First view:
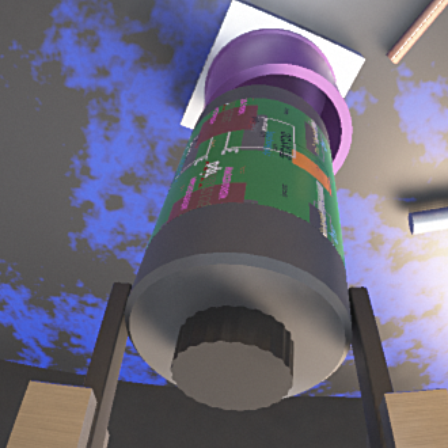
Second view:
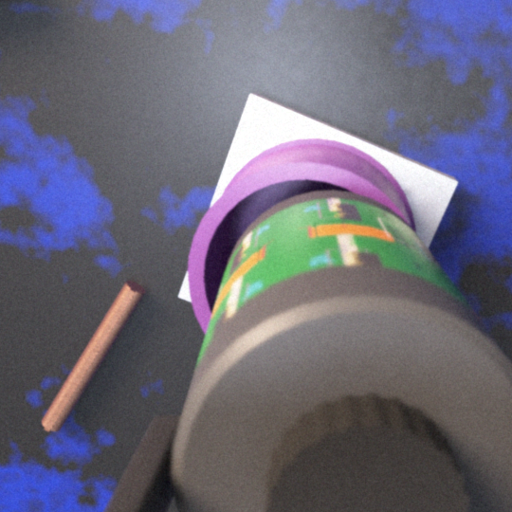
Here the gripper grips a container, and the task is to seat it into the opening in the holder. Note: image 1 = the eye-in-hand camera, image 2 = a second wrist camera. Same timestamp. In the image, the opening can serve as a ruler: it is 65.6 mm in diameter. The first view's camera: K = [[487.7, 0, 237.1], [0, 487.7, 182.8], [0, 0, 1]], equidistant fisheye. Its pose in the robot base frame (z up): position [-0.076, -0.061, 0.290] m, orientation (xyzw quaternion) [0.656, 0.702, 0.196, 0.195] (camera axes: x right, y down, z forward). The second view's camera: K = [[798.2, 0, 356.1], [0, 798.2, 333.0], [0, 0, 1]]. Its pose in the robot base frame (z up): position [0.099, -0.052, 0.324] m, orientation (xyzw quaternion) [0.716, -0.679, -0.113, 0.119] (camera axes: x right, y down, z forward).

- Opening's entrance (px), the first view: (276, 136)
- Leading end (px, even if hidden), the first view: (260, 148)
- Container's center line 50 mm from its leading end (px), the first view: (252, 209)
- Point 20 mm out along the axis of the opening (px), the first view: (278, 156)
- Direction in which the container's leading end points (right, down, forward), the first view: [0.10, -0.53, 0.84]
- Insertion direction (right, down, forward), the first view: [0.02, -0.53, 0.85]
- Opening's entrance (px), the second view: (305, 281)
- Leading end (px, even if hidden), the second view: (329, 294)
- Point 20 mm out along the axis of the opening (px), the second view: (301, 299)
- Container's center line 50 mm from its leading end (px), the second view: (339, 350)
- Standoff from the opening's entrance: 13.3 mm
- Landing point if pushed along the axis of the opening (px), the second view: (331, 283)
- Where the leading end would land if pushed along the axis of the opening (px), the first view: (259, 135)

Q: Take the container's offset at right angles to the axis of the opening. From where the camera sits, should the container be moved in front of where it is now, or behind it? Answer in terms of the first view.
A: behind

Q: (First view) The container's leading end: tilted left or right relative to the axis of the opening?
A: Right

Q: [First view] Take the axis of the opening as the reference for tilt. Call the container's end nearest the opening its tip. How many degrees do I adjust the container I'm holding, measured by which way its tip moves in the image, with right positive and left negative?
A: -5°

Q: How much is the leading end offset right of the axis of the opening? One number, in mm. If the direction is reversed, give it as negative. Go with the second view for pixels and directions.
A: 8.3
